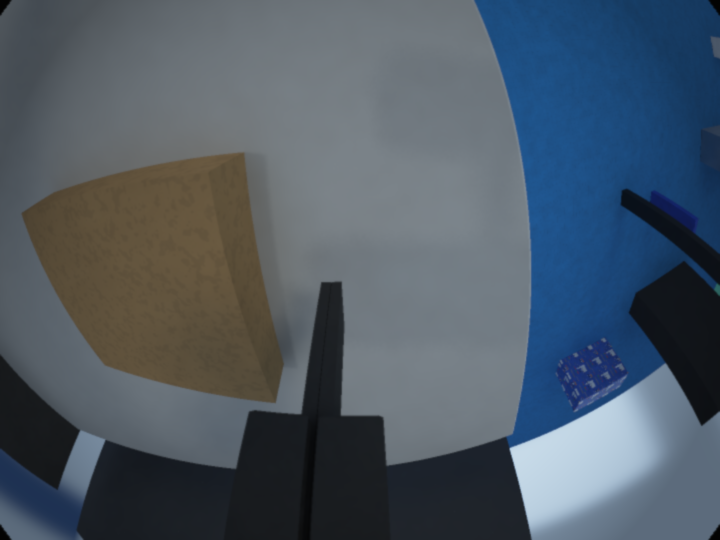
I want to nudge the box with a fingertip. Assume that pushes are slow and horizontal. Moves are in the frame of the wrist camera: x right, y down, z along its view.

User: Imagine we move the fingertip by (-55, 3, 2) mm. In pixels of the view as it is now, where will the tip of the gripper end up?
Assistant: (211, 307)

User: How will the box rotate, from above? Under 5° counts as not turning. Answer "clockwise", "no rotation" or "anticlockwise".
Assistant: no rotation
